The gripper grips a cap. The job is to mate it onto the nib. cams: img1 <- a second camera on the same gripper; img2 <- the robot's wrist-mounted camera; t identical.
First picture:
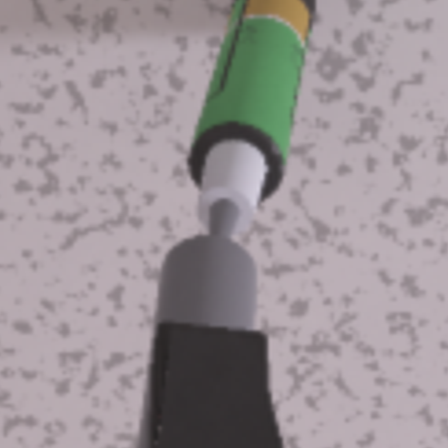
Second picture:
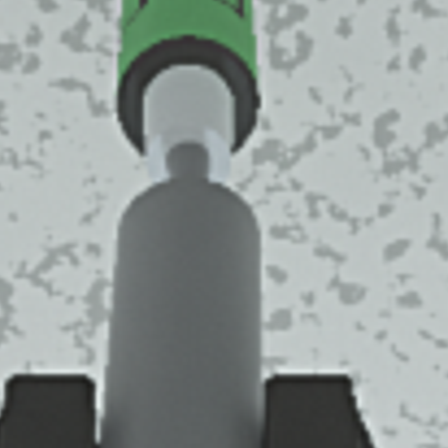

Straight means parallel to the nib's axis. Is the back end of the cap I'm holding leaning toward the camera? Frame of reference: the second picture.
No.
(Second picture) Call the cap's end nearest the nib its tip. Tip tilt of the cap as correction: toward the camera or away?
As correction, the tip should be tilted 4° away from the camera.
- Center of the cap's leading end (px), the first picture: [209, 274]
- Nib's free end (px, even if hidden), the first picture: [216, 245]
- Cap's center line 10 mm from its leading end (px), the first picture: [204, 323]
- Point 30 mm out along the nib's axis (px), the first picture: [181, 391]
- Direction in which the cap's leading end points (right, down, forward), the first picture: [0.06, -0.65, 0.76]
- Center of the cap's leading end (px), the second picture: [188, 238]
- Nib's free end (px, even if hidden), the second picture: [188, 203]
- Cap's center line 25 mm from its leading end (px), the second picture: [182, 420]
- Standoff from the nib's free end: 6.7 mm
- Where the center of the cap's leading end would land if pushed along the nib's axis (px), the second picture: [188, 202]
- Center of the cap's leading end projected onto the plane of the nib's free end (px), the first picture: [216, 244]
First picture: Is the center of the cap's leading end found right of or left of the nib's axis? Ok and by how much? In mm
Left, 0.1 mm
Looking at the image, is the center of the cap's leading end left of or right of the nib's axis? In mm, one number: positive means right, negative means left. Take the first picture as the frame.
-0.1
